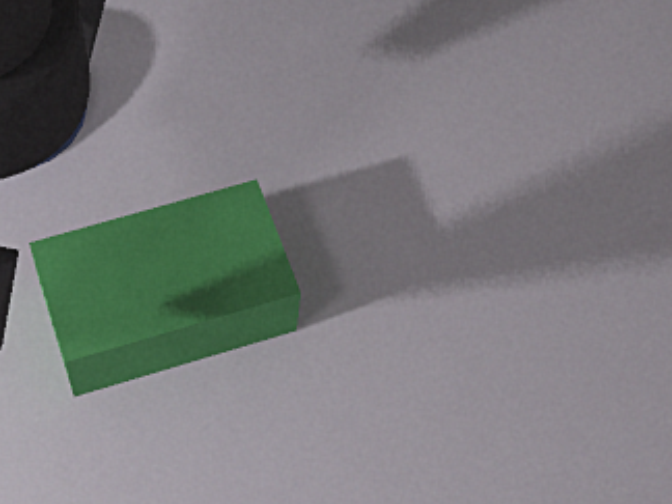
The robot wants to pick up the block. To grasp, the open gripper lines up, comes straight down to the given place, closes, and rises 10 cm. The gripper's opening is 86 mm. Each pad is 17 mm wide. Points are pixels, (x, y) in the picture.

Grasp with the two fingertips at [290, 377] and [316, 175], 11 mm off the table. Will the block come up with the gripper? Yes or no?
No
